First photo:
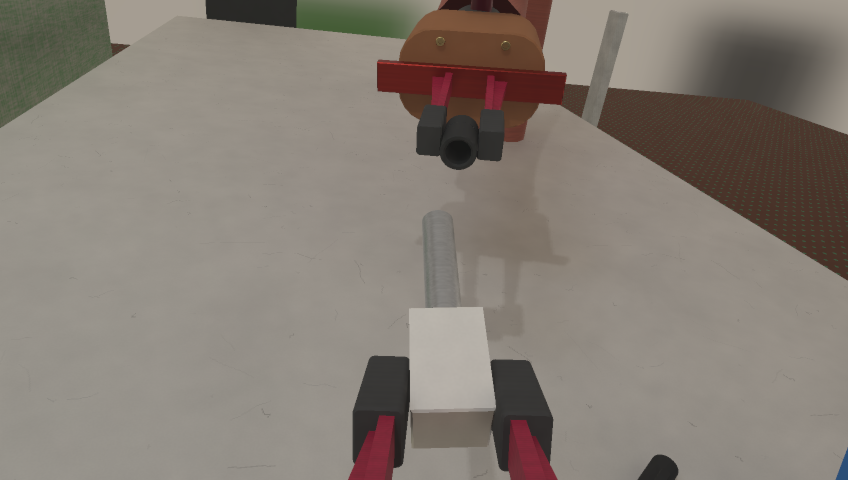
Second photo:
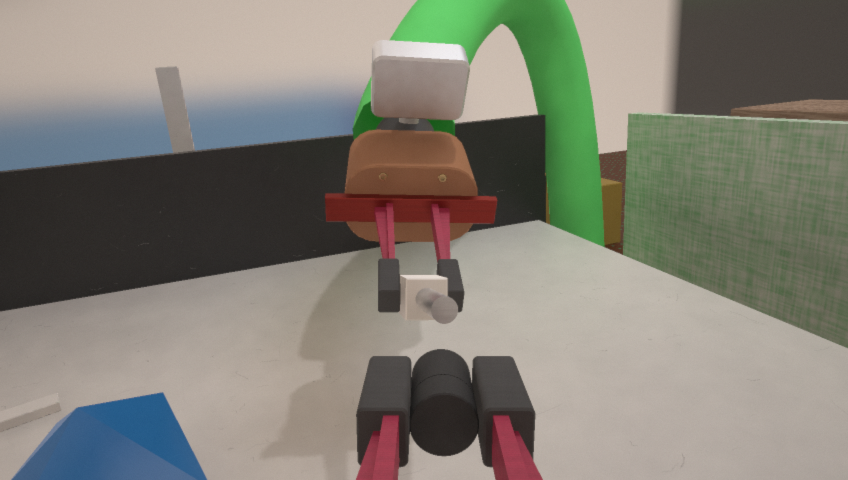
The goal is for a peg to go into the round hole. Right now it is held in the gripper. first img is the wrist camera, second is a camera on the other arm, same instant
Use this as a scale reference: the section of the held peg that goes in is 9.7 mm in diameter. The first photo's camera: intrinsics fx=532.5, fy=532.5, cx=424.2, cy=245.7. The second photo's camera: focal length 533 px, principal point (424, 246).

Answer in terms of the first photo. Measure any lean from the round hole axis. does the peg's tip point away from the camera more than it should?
no
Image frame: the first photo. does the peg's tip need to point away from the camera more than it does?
yes
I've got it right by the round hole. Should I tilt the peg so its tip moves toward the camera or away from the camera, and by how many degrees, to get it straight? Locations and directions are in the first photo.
Tip away from the camera, 11°
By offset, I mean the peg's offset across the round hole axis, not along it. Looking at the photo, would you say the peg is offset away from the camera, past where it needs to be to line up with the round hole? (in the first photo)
Yes
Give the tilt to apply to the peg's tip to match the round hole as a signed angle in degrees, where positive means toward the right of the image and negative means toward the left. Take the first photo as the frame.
+10°
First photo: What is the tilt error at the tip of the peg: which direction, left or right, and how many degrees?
Left, 10°
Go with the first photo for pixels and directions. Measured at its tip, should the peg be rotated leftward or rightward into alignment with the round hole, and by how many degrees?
Rightward, 10°
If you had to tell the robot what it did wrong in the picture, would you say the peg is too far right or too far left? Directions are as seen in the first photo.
I'd say it's too far left.
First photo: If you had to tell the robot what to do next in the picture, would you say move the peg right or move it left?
I'd say move it right.
